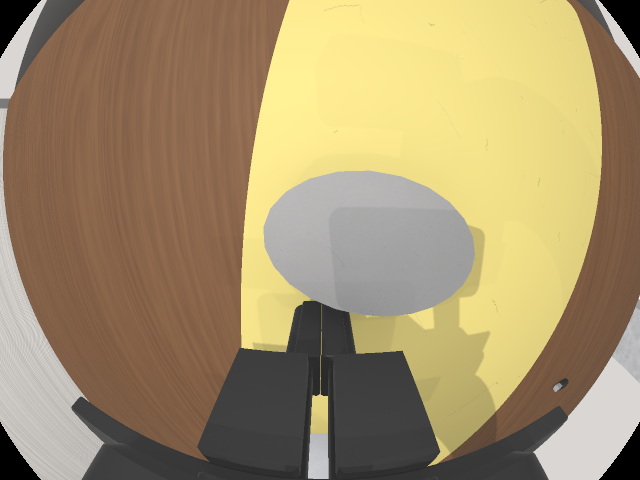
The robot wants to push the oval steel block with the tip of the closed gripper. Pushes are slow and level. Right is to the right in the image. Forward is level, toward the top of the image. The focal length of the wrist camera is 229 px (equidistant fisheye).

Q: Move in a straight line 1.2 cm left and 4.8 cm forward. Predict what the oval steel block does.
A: It slides, and turns clockwise by about 40° (seen from above).

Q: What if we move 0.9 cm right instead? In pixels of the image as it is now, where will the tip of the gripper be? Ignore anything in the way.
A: (342, 321)
